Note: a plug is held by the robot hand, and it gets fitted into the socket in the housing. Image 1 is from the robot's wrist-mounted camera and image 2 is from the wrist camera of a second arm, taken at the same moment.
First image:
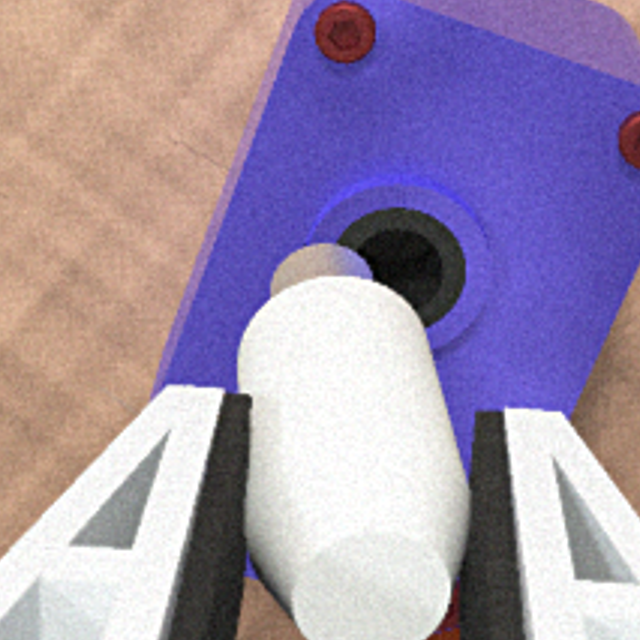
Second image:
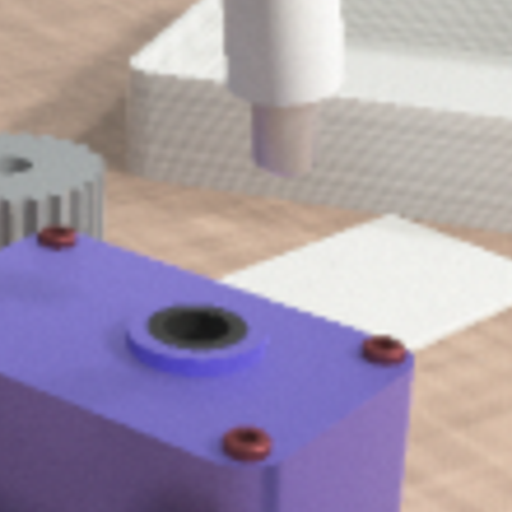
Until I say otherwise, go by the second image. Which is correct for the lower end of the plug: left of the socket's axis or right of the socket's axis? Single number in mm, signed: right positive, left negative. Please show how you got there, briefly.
Tip at (286, 166), socket at (196, 326)
Gap along the axis ≈ 25.3 mm
Pushed straight in, it lands at (277, 317)
Its miss has a component of 79.9 px right
Scale that way ≈ 6.43 px/mm
Offset = 79.9 / 6.43 = 12.4 mm
=> 12.4

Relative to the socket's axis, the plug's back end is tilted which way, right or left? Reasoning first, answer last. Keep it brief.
Tip at (286, 166)
20 mm back along its center line: (282, 43)
If it were straight, that would be at (294, 39)
The difference has a component of 11.5 px left
At about 6.88 px/mm, that's 11.5 / 6.88 = 1.7 mm
Its back end leans asin(1.7 / 20) = 5° that way, so its tip points right
=> left

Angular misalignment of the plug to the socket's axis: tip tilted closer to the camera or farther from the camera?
farther

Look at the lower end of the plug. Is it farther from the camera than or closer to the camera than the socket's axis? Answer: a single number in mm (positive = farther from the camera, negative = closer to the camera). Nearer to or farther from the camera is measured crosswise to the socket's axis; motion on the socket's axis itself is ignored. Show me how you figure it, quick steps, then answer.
The second image: tip at (286, 166), socket at (196, 326)
The first image: tip at (321, 282), socket at (397, 271)
Let g be the gap along the axis, d the offset away from the second image's camera, and s the offset to the right in the second image
s ≈ 12.4 mm
In the second image it looks 24.7 mm out along the axis: 0.89 g + 0.45 d - 0.01 s = 24.7
In the first image it looks -7.4 mm across the axis (right is positive): -0.98 d - 0.21 s = -7.4
Solving: g = 25.4 mm, d = 4.9 mm
=> 4.9
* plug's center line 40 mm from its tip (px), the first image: (365, 560)
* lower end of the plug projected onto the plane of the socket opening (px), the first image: (329, 183)

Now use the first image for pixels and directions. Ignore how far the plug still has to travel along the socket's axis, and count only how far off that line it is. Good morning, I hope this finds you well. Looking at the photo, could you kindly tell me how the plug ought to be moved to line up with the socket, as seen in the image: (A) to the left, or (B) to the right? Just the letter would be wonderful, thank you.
B
